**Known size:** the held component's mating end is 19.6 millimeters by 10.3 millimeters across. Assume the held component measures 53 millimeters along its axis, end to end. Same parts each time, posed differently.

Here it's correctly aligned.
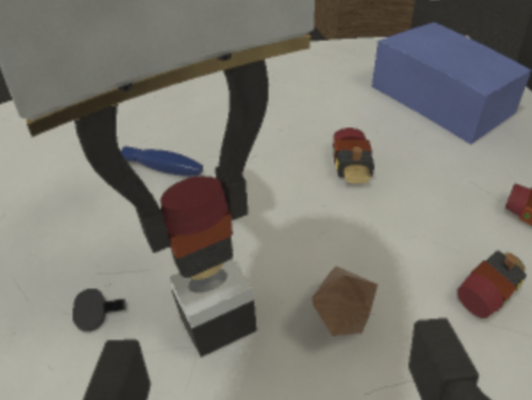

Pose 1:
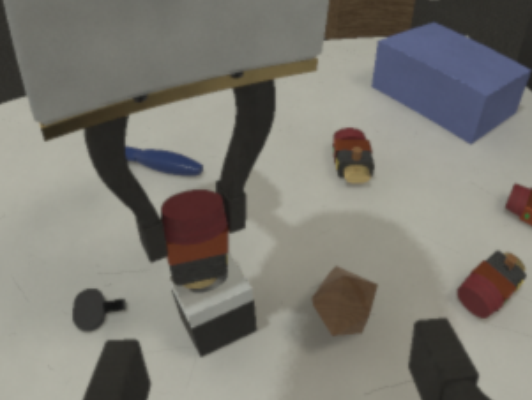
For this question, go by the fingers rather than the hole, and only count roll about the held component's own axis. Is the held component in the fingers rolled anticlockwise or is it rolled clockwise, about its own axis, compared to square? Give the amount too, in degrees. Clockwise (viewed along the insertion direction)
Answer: clockwise, 11 deg

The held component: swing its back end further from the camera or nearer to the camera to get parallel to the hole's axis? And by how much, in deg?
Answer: nearer, 1 deg
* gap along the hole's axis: 3 mm

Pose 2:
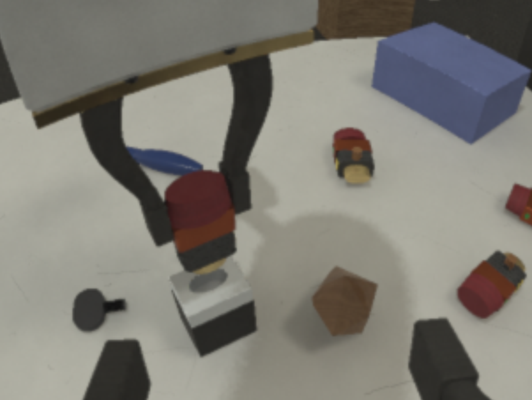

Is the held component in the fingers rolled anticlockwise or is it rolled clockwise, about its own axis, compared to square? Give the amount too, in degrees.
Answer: 0 deg

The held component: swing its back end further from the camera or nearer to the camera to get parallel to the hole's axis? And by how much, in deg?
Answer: 0 deg
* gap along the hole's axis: 10 mm

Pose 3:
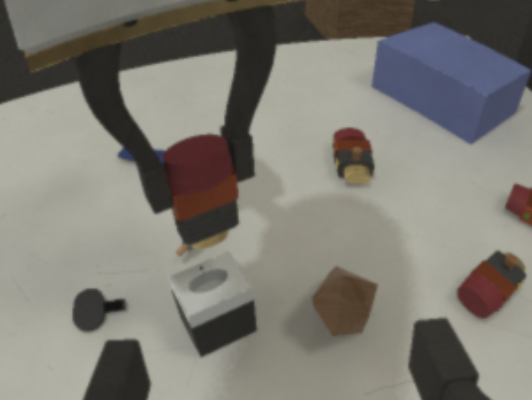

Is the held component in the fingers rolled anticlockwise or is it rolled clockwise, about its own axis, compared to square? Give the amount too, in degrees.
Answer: 0 deg

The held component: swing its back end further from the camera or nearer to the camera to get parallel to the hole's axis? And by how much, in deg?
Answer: nearer, 2 deg
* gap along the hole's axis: 27 mm

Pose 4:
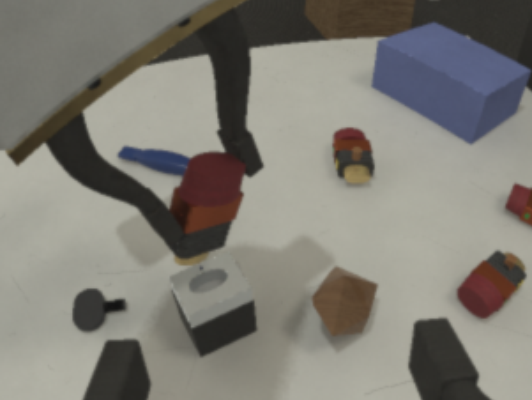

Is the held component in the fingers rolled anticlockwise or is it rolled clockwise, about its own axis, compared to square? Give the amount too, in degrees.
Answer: clockwise, 3 deg

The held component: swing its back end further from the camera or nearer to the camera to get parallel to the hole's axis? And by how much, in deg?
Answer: nearer, 5 deg
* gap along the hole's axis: 23 mm

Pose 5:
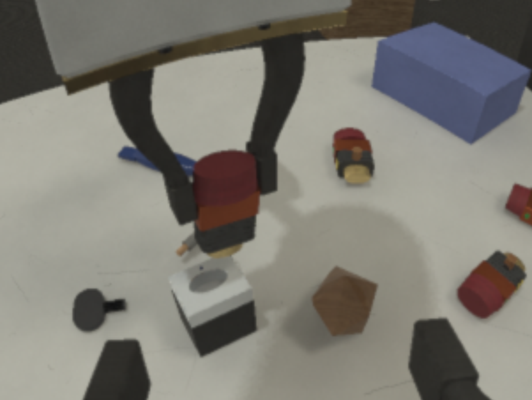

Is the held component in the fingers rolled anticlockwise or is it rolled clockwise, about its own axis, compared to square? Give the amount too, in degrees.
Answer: 0 deg

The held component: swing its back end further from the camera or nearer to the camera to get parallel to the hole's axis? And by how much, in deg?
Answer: nearer, 2 deg
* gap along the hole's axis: 17 mm

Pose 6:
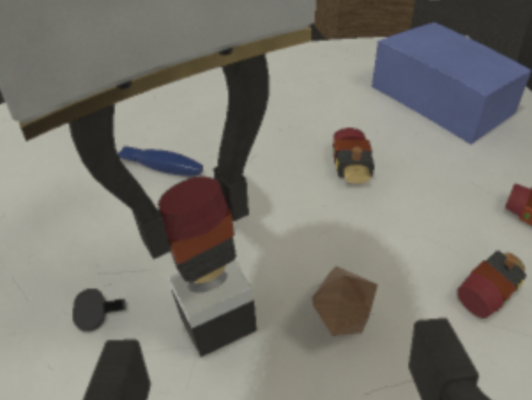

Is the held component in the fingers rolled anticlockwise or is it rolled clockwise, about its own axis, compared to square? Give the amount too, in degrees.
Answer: 0 deg

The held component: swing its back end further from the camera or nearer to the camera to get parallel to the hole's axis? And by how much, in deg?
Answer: further, 1 deg
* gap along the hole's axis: 14 mm
